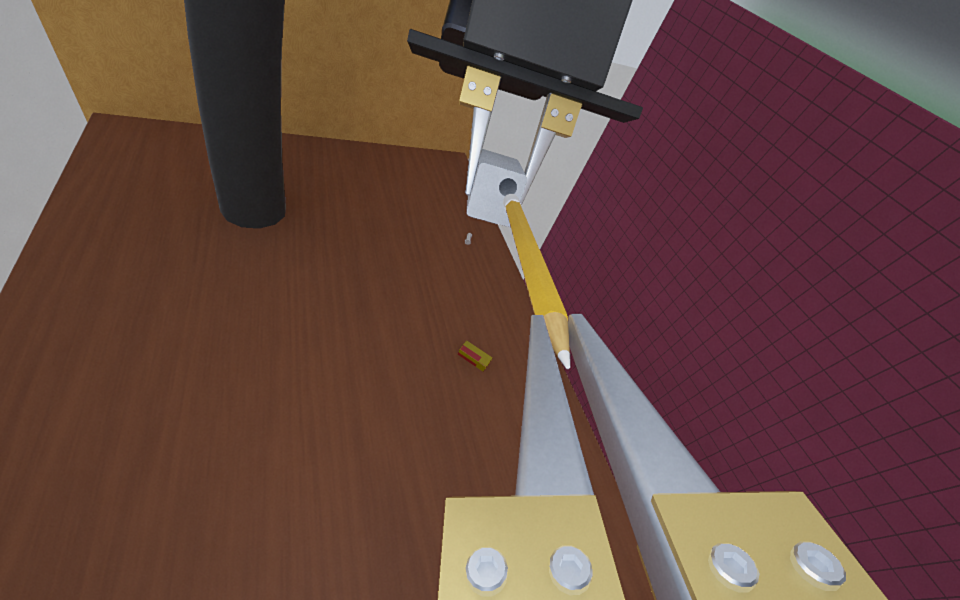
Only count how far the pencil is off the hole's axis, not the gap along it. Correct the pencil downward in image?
No
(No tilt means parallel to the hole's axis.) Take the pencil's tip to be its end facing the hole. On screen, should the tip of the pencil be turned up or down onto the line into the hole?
up
